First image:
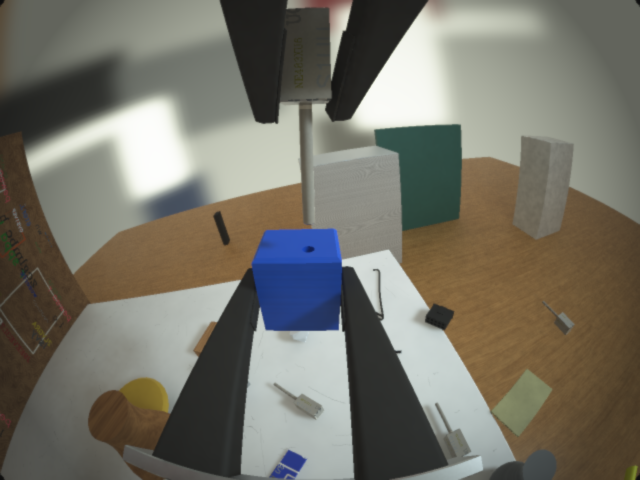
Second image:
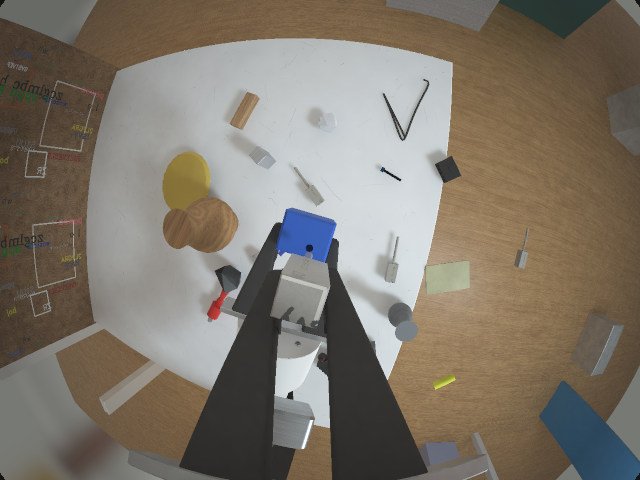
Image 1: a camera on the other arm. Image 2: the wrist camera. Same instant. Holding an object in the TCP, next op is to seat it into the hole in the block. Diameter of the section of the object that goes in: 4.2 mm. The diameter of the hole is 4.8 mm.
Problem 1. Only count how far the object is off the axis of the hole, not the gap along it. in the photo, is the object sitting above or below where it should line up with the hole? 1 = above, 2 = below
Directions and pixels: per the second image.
2
